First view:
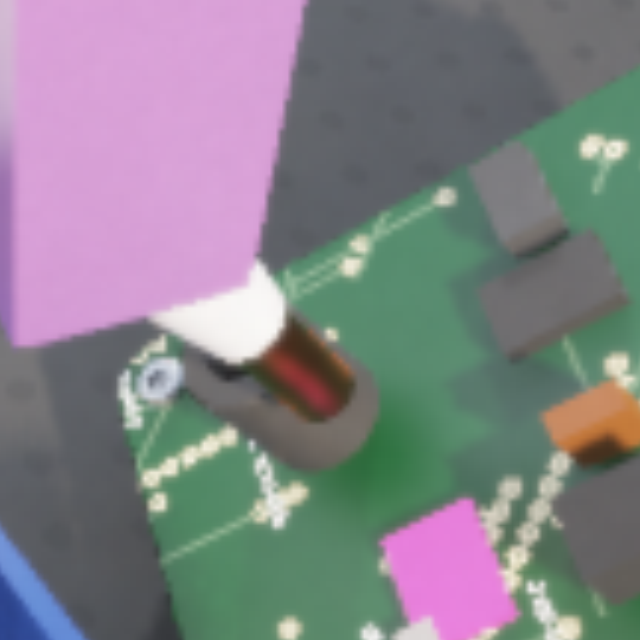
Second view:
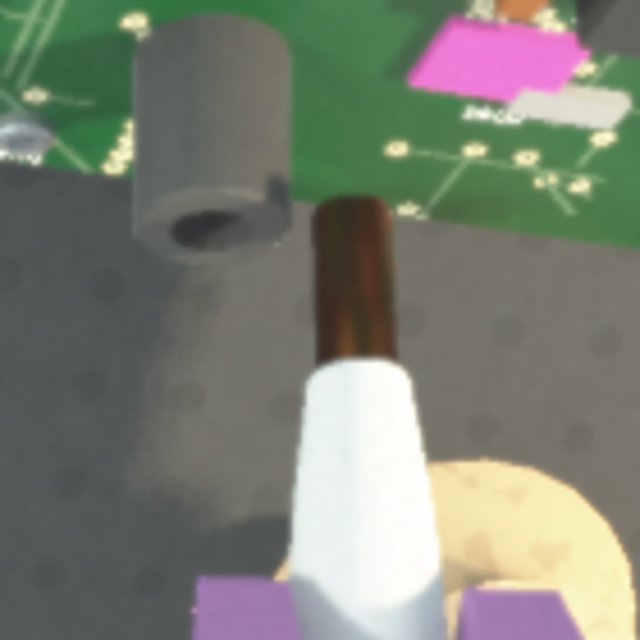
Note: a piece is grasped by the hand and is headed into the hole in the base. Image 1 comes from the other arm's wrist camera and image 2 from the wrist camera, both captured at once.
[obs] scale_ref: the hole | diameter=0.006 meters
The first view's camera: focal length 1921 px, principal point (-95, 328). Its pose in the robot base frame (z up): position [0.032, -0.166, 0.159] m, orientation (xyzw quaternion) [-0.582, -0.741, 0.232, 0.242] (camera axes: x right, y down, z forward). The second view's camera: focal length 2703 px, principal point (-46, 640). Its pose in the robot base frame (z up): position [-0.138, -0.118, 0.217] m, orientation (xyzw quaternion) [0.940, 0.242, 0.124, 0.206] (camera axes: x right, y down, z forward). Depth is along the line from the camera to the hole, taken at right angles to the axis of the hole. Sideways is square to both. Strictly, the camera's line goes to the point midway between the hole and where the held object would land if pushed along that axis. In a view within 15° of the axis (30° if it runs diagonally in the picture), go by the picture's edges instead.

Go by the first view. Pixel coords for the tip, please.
(323, 391)
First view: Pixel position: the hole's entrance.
(236, 347)
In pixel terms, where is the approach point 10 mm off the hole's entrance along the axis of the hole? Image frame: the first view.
(171, 296)
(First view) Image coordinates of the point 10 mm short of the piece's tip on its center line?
(263, 337)
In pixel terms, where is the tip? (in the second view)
(351, 213)
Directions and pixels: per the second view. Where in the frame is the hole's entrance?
(211, 231)
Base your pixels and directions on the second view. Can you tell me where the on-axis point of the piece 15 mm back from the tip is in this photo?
(358, 407)
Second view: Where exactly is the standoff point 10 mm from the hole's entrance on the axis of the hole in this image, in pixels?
(212, 359)
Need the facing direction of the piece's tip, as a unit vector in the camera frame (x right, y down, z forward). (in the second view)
[0.02, -0.93, 0.37]
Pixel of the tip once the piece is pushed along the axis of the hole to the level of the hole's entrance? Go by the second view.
(351, 207)
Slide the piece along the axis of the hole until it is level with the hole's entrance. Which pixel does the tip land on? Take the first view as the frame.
(326, 393)
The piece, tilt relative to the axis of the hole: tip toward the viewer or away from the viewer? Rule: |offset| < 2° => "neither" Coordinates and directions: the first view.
neither
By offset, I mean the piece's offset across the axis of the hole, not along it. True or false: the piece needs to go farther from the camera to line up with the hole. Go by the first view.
True
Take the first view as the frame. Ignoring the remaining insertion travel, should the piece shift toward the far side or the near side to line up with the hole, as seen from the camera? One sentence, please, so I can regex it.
It should shift toward the far side.
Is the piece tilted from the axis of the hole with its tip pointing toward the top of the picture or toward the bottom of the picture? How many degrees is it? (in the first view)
Down, 1.9°
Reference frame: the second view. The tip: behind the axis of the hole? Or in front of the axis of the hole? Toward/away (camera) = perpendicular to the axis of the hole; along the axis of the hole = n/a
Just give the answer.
In front
